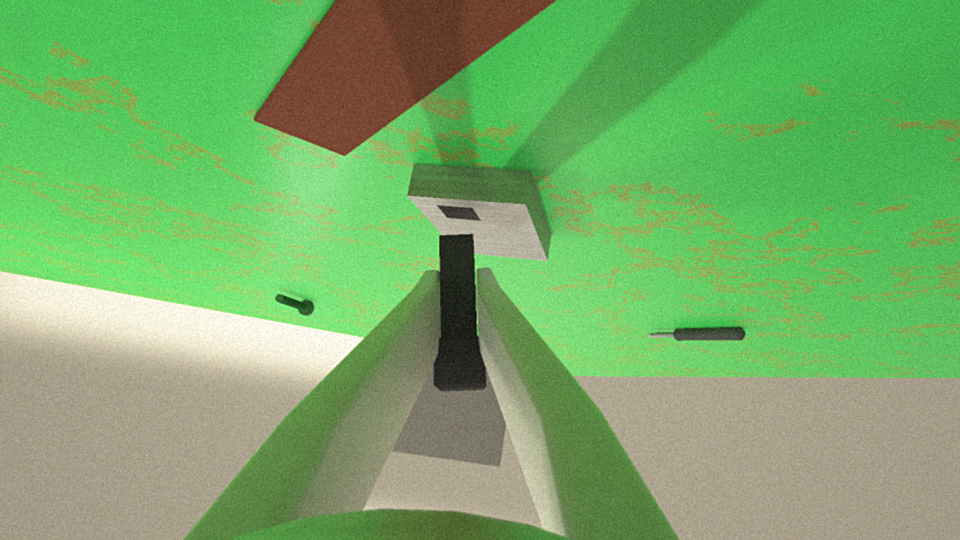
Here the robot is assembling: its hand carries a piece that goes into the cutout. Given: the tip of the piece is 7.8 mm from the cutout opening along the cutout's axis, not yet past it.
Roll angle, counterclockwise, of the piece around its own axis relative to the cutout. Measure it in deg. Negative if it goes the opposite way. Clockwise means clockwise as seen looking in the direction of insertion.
-12
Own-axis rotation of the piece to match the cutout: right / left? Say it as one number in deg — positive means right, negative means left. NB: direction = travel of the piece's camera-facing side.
-12
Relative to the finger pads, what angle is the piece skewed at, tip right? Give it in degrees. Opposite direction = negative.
0
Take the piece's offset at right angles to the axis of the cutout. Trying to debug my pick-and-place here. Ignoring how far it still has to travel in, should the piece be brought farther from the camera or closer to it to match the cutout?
Closer
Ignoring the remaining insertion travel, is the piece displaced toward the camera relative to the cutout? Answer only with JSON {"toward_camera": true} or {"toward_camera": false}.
{"toward_camera": false}
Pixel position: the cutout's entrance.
[459, 213]
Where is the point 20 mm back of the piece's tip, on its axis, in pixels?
[458, 303]
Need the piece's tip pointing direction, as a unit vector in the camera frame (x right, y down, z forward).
[-0.04, -0.96, 0.27]
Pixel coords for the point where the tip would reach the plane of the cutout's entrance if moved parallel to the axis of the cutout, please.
[461, 215]
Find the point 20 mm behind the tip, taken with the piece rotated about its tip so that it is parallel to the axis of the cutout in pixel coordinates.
[445, 302]
